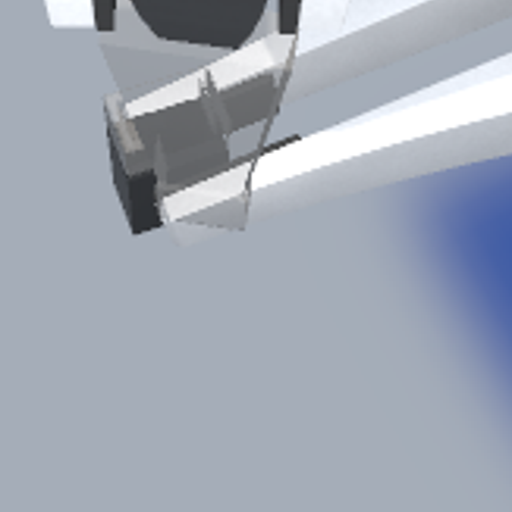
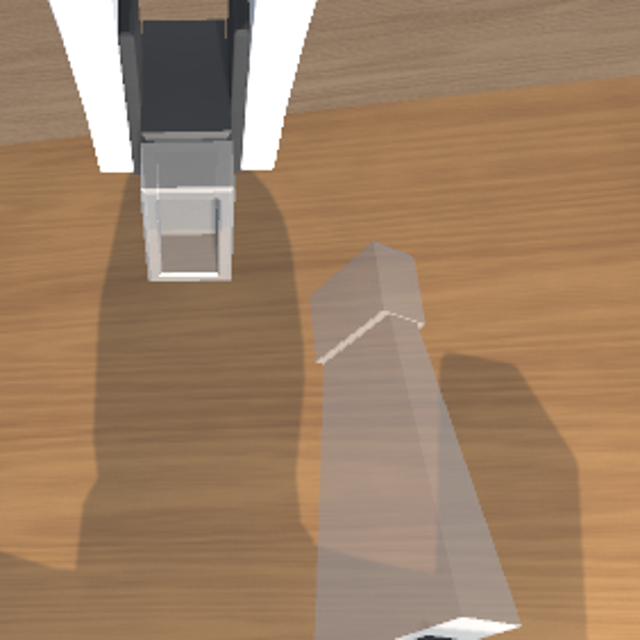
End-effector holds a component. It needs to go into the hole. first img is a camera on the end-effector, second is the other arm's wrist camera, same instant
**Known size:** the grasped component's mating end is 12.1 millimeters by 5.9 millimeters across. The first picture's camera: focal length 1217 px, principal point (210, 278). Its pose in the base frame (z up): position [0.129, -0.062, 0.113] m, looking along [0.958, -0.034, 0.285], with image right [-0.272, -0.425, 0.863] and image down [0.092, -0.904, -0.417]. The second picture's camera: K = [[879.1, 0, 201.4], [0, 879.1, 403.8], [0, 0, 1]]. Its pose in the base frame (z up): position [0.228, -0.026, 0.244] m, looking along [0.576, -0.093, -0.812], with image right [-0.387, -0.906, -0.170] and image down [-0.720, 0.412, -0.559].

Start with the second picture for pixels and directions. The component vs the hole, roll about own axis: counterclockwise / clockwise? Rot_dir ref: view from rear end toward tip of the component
clockwise

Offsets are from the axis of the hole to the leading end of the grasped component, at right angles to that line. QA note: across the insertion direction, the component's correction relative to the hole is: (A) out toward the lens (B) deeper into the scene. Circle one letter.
A

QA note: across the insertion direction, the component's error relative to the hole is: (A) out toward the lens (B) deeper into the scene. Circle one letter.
B

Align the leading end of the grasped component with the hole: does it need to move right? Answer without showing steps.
no

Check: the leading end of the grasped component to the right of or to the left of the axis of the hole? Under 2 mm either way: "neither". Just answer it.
right

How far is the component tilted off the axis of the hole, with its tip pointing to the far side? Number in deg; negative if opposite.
-1.2
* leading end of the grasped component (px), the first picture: (205, 207)
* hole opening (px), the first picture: (166, 107)
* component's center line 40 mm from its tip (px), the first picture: (201, 46)
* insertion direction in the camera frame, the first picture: [-0.01, 0.39, 0.92]
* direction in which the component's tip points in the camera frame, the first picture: [0.01, 0.39, 0.92]
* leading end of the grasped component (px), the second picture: (359, 275)
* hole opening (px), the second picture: (188, 239)
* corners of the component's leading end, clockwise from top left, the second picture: (311, 294), (372, 241), (410, 256), (348, 306)
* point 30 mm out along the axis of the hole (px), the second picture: (193, 467)
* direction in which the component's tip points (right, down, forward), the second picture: [-0.02, -0.88, 0.48]
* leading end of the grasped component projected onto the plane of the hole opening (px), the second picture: (355, 242)
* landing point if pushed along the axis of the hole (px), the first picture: (204, 222)
